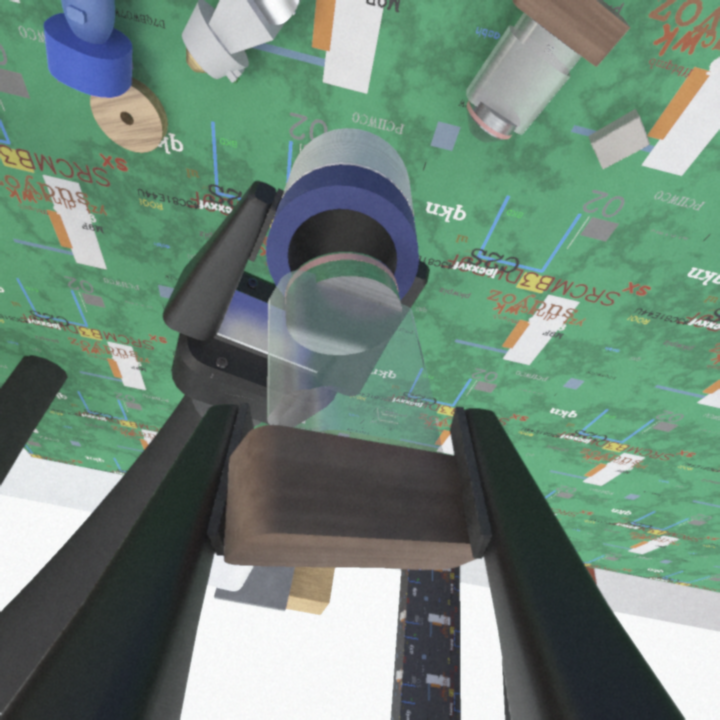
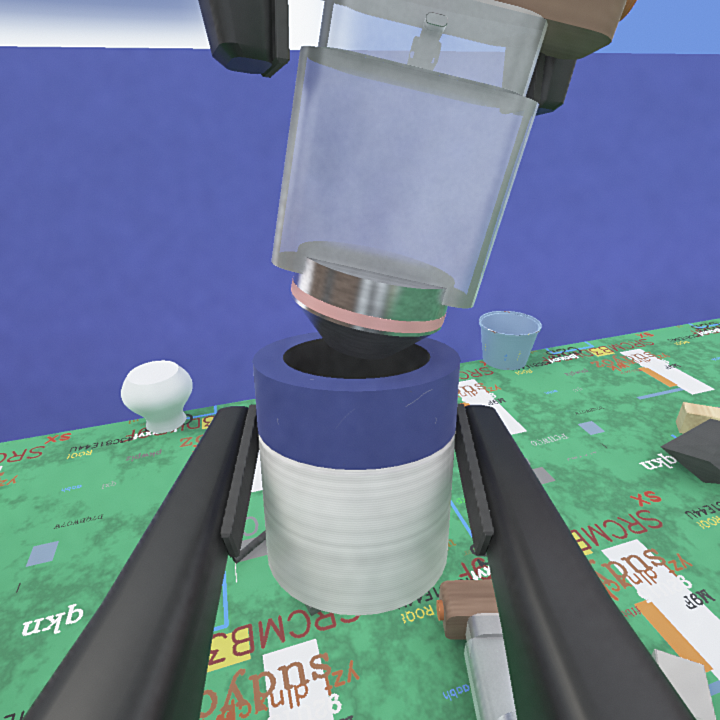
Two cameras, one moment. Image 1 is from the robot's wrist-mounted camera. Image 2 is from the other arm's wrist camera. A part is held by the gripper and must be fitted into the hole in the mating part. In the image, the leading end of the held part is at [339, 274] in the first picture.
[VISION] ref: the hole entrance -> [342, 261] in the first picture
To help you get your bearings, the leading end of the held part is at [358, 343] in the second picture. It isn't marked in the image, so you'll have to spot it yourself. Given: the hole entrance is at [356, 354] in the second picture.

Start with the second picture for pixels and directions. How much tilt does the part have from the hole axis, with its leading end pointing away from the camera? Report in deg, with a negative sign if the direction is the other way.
6
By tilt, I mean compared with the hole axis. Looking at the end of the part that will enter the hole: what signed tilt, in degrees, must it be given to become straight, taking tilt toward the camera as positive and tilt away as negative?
6°
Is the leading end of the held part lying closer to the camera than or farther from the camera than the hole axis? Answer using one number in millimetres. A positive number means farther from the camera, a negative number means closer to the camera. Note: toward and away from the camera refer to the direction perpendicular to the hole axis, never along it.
-3
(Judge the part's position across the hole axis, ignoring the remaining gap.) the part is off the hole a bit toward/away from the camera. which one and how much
toward, 3 mm
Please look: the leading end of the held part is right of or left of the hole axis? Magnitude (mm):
0 mm
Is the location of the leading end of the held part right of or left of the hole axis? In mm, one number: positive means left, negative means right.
0
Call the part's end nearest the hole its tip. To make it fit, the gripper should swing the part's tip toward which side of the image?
Right
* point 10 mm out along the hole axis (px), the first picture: [340, 280]
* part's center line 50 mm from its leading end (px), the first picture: [358, 436]
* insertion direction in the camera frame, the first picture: [0.03, -0.67, 0.74]
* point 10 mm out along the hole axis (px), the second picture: [356, 306]
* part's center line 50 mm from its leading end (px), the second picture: [424, 56]
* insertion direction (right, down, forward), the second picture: [0.00, 0.95, 0.30]
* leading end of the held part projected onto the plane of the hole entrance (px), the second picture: [358, 357]
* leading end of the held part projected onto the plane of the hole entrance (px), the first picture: [339, 268]
